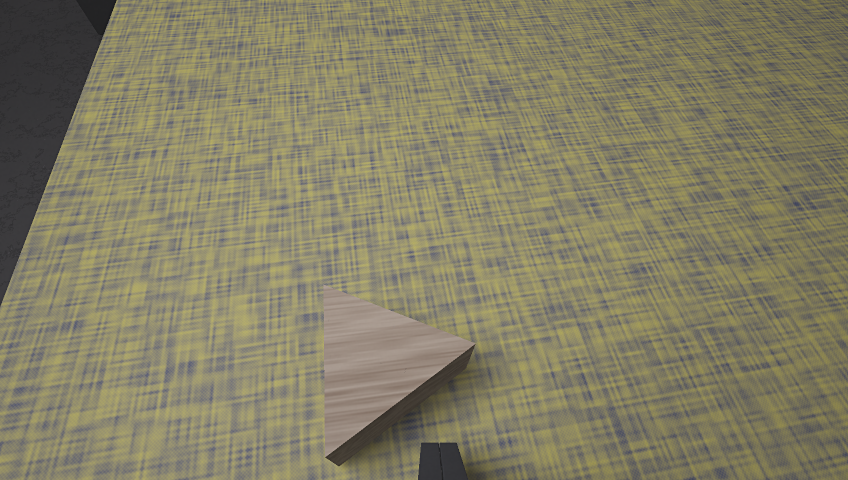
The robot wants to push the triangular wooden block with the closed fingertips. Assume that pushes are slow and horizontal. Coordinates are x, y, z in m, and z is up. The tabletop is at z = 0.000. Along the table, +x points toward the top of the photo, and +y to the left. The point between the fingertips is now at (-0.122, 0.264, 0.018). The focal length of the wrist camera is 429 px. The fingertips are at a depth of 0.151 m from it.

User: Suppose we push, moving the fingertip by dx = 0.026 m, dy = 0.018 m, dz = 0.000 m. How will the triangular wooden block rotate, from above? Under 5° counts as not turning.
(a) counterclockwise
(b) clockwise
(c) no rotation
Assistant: c

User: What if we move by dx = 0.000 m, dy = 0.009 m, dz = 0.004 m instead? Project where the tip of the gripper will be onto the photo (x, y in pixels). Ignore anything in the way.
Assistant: (412, 461)
